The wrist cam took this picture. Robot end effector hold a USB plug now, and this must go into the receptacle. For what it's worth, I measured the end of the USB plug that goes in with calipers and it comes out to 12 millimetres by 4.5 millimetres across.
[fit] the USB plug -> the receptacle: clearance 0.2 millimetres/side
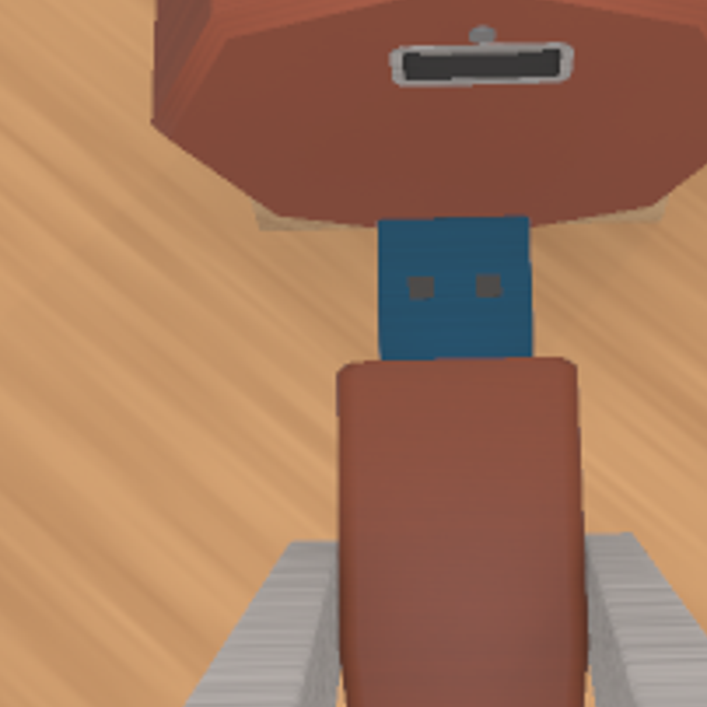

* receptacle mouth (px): (481, 64)
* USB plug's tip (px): (453, 224)
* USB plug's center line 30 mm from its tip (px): (462, 604)
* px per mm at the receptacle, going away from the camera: 5.8
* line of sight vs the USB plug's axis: 73 degrees
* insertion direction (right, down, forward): [-0.02, -0.95, 0.32]
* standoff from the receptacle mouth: 11.3 mm
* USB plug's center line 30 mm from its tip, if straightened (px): (463, 600)
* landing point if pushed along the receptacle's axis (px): (450, 96)
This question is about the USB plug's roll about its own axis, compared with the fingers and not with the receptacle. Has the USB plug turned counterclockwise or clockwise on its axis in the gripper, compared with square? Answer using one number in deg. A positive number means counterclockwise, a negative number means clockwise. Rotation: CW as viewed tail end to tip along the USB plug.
0
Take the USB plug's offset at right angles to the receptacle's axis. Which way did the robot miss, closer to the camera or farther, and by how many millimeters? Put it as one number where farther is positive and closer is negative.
+5.6 mm
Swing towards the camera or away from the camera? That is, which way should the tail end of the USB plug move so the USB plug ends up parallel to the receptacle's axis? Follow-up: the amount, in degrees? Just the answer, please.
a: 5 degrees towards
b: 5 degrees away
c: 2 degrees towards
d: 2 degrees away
a
